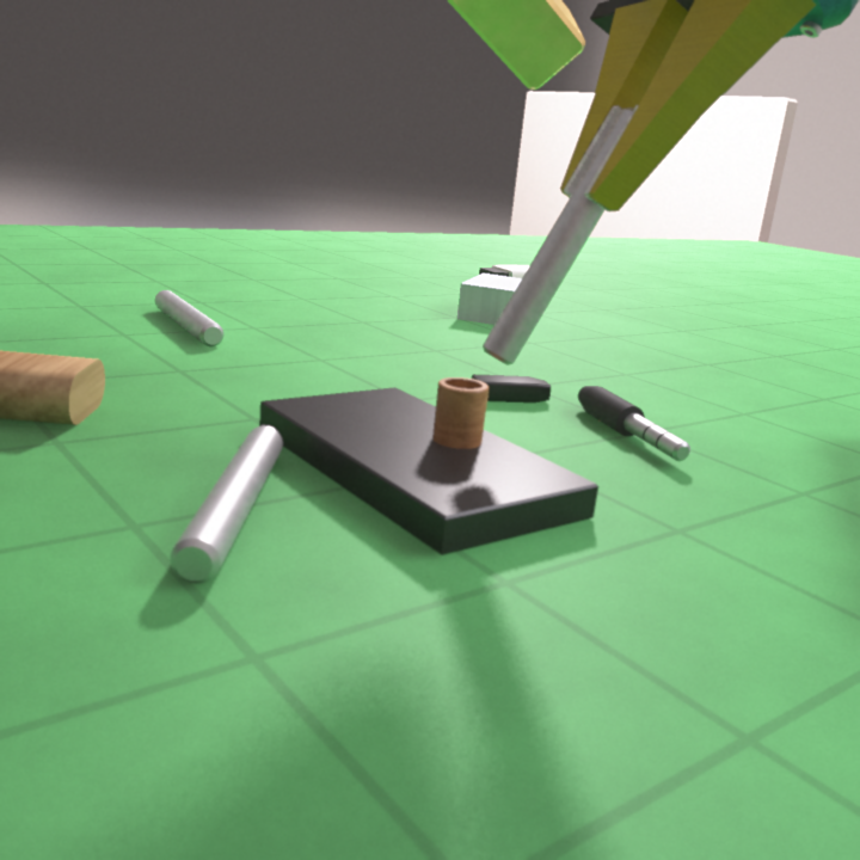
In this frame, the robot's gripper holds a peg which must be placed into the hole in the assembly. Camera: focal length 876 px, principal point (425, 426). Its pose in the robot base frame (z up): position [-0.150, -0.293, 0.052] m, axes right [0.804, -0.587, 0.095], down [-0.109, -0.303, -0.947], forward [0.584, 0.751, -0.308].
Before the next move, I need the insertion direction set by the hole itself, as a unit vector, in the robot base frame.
[0.00, 0.00, -1.00]
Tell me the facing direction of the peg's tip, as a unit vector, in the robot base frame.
[-0.42, 0.13, -0.90]
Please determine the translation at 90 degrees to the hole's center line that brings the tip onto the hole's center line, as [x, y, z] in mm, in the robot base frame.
[-8.3, 2.4, 0.0]
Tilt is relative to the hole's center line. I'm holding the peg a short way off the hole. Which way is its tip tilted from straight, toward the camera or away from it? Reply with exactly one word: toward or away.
toward
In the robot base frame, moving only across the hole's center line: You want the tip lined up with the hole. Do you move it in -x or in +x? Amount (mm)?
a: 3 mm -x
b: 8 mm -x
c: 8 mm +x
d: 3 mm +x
b
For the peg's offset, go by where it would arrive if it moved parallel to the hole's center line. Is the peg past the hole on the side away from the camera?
Yes
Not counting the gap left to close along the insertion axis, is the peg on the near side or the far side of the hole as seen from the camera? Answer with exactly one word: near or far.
far
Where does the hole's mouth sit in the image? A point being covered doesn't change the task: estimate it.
(463, 383)
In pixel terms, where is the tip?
(495, 358)
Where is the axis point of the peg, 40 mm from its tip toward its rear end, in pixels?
(572, 228)
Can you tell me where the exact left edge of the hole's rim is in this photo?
(444, 381)
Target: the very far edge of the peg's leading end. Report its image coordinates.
(494, 357)
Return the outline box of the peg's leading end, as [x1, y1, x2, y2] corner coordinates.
[483, 351, 507, 365]
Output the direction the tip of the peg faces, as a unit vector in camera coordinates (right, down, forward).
[-0.50, 0.85, 0.13]
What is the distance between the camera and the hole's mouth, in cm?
23.8 cm
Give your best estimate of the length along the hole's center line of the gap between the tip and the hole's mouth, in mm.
7 mm
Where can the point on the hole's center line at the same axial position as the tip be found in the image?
(466, 358)
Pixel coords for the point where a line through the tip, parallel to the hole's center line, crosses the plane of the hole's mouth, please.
(492, 383)
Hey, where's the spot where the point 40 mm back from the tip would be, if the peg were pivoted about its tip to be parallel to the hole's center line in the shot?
(514, 208)
